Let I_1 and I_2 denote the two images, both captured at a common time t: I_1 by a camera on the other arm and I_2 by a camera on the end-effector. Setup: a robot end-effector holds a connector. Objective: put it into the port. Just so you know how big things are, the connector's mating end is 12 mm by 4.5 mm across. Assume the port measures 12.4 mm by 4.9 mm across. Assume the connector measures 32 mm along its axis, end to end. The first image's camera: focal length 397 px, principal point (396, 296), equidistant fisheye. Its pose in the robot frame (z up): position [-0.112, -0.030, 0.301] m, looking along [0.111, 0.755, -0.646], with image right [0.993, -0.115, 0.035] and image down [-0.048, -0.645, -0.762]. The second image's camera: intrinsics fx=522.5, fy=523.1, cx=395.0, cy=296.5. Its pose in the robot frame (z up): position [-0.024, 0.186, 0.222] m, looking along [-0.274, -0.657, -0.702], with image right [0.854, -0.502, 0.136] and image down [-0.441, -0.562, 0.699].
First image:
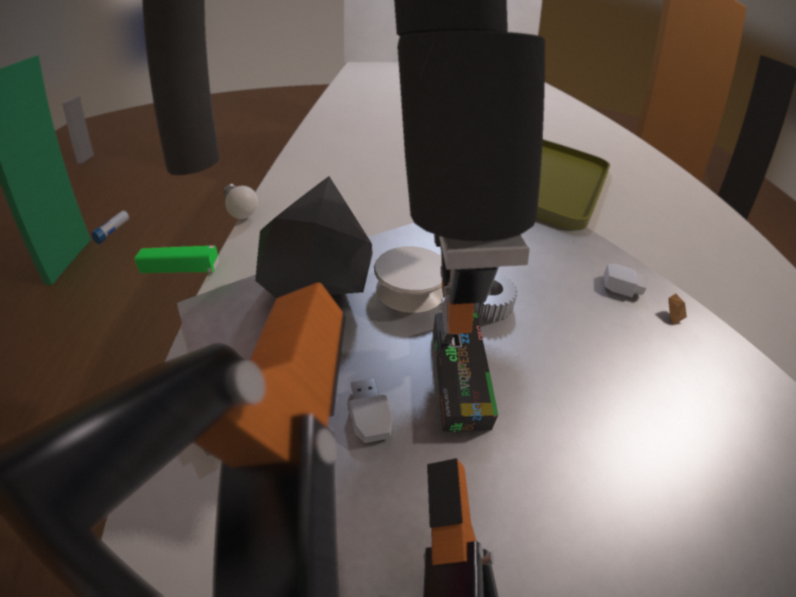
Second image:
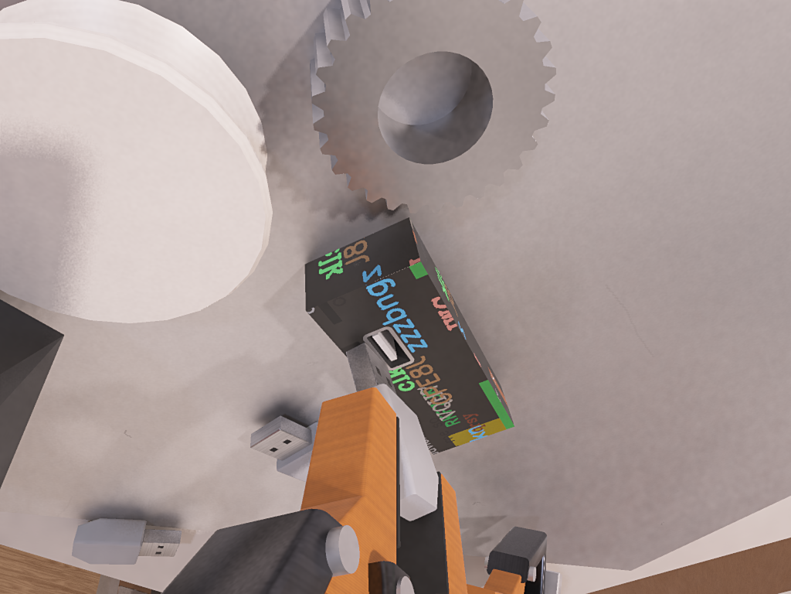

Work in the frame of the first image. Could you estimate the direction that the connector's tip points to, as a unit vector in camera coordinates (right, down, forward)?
[-0.14, 0.68, 0.72]
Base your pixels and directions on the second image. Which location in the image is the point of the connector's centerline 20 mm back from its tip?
(393, 444)
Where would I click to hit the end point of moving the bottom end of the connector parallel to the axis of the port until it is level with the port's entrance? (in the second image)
(366, 355)
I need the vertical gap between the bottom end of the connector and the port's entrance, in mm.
1
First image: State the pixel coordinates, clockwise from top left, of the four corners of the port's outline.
(448, 329), (457, 329), (460, 346), (451, 346)
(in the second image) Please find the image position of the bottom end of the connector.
(367, 359)
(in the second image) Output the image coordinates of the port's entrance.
(389, 349)
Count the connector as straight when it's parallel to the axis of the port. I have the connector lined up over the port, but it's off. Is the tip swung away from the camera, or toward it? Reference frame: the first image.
Away from the camera.
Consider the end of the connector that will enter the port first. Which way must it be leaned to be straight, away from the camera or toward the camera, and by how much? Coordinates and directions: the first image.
Toward the camera, 4.7°
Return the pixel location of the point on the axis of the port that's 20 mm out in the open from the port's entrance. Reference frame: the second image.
(403, 433)
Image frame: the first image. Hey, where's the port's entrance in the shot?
(454, 337)
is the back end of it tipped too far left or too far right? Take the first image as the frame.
right
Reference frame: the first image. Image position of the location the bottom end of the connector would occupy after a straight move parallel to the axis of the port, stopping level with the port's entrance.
(445, 336)
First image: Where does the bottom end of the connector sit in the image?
(445, 335)
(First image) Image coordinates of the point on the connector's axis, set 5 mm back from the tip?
(447, 329)
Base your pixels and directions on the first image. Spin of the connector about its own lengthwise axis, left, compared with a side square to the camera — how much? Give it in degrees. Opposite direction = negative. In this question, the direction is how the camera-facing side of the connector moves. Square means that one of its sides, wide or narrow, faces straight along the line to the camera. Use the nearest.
-20.8
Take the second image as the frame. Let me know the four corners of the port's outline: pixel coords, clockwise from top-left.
(366, 337), (387, 328), (411, 360), (391, 368)
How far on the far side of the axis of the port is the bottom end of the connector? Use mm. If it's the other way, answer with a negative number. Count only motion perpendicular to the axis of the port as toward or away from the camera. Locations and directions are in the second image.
1
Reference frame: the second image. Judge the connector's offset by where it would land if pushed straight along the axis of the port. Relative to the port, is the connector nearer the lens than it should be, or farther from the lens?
Farther
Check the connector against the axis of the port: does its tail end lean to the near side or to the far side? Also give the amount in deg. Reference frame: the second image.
3.8° to the far side
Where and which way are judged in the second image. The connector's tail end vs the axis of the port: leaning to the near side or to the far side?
Far side
